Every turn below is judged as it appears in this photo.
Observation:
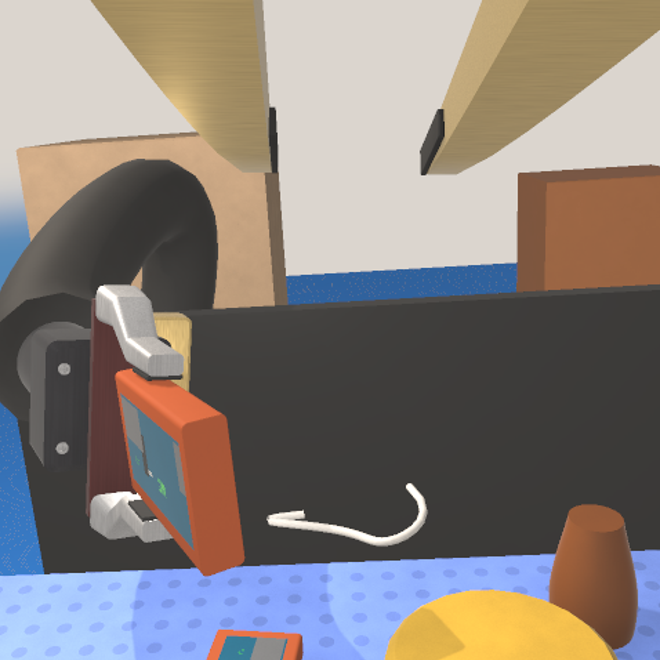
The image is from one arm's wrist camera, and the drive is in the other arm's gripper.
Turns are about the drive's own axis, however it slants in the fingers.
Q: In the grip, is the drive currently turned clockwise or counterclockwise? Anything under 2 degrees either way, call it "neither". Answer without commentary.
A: Counterclockwise
